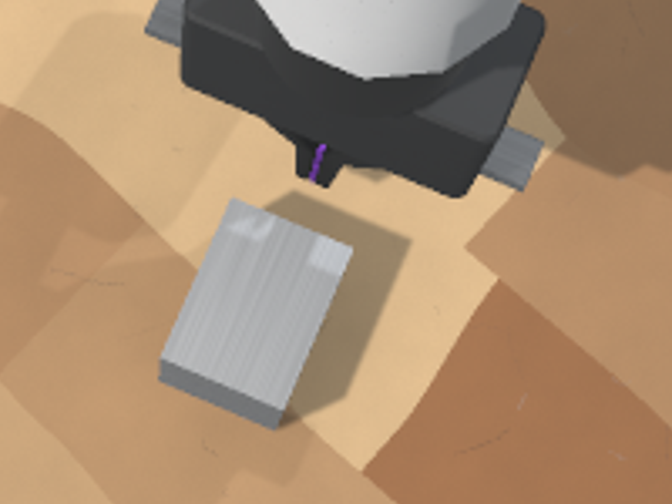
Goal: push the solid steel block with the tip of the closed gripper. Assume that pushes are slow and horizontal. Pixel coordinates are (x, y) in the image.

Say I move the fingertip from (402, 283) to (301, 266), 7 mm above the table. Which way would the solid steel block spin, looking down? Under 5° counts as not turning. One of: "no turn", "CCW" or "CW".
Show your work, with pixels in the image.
In the image, it goes mostly left.
The center of mass is at (253, 316). Projected to the push's height, it's at (251, 324).
The push's line passes above the center of mass.
Pushing left, above the center of mass, turns it counterclockwise.
Answer: CCW
